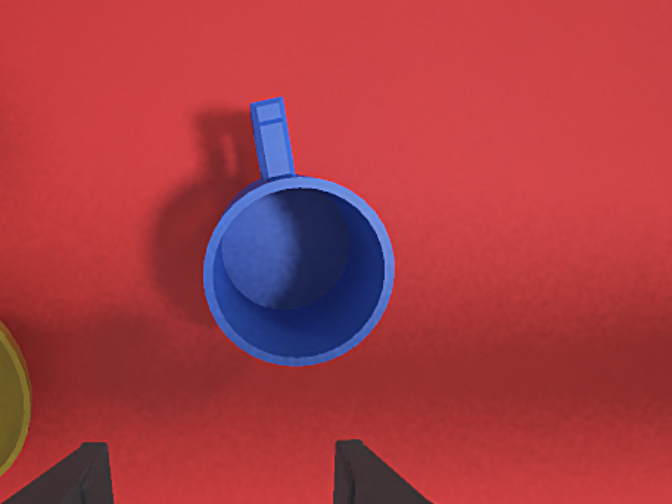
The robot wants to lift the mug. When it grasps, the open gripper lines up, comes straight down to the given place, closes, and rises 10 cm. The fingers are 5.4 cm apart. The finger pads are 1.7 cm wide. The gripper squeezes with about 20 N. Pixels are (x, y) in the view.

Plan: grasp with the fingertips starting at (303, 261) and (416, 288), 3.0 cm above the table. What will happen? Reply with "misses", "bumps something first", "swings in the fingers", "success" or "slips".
success
